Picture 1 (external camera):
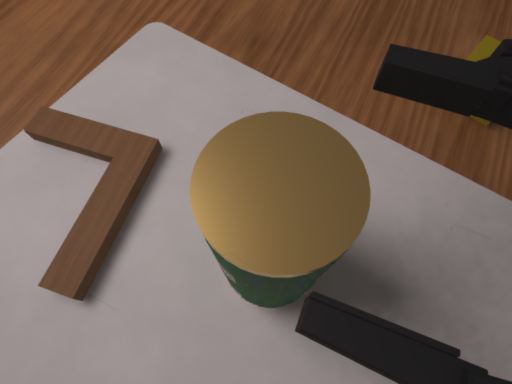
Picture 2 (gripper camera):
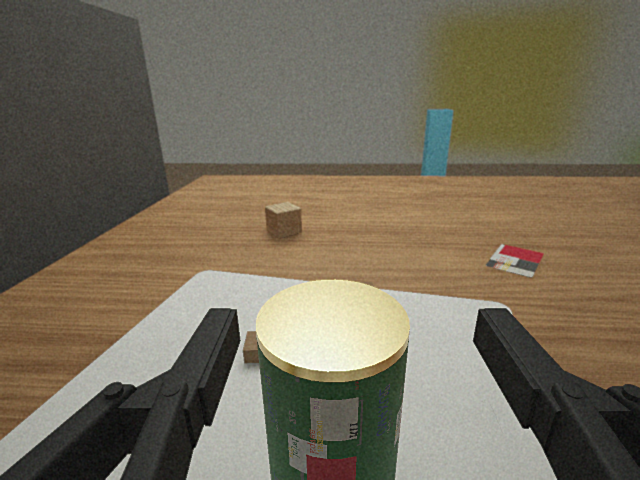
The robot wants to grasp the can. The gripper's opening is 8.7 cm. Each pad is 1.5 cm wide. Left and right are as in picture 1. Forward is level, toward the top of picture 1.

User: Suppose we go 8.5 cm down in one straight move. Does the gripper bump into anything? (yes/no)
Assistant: no
